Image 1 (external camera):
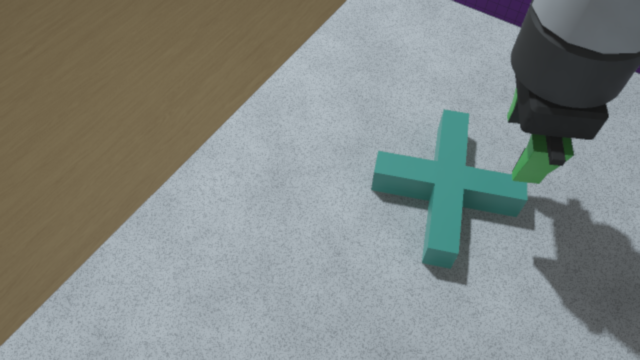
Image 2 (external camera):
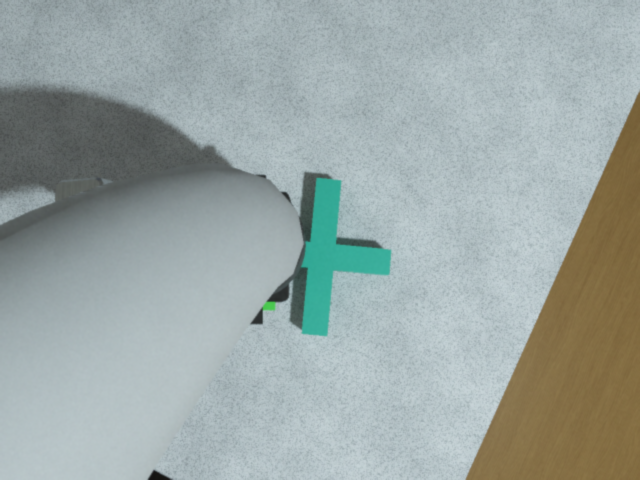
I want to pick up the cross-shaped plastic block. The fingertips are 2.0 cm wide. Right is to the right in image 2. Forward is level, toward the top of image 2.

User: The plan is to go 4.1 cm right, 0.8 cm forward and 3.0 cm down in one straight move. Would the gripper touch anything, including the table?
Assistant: No
